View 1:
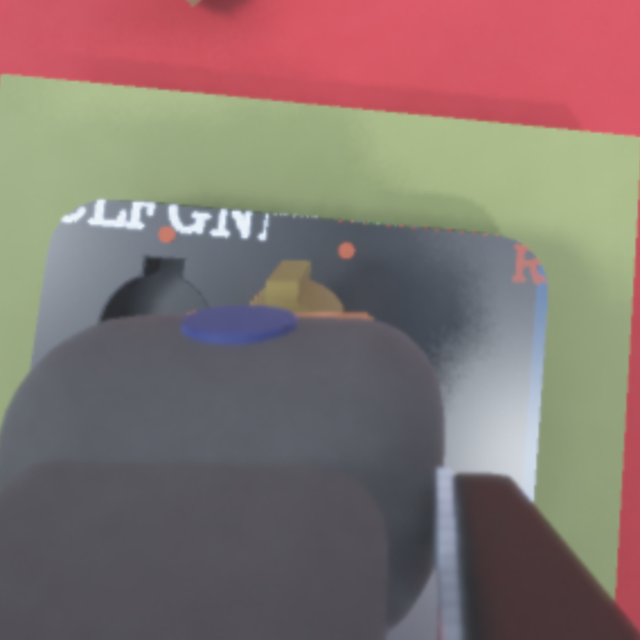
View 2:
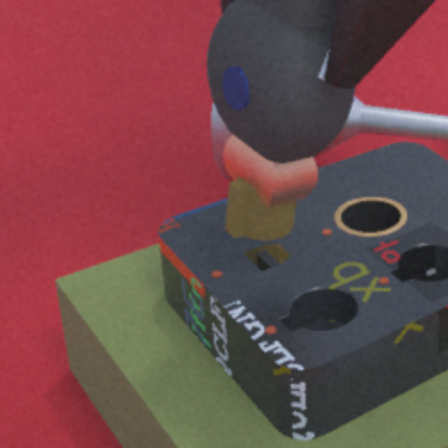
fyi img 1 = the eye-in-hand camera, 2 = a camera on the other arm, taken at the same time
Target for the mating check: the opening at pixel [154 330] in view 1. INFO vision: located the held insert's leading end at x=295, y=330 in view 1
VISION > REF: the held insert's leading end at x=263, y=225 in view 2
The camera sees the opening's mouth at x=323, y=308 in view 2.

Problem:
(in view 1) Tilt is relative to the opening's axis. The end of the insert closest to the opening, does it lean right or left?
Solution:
It leans right.
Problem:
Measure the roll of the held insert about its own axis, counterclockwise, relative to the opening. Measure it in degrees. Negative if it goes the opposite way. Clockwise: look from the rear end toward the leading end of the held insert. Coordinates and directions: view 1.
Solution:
4.5
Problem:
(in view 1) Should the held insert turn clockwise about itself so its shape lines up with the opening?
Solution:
Yes
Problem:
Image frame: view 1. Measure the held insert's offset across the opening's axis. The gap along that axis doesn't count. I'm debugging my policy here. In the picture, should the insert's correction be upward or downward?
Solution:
Downward
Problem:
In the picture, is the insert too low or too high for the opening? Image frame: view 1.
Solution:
It's too high in the picture.
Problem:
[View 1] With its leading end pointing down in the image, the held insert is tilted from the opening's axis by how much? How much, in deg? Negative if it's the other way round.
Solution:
-7.6
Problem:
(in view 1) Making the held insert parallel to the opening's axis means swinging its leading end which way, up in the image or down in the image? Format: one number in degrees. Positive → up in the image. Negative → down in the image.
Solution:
-7.6
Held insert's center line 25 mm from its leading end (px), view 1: x=256, y=413
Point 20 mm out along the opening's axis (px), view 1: x=107, y=357
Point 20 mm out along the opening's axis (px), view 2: x=321, y=225
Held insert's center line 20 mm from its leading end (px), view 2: x=273, y=140
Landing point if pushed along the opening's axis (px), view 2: x=266, y=270
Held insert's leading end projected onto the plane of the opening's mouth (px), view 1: x=303, y=318
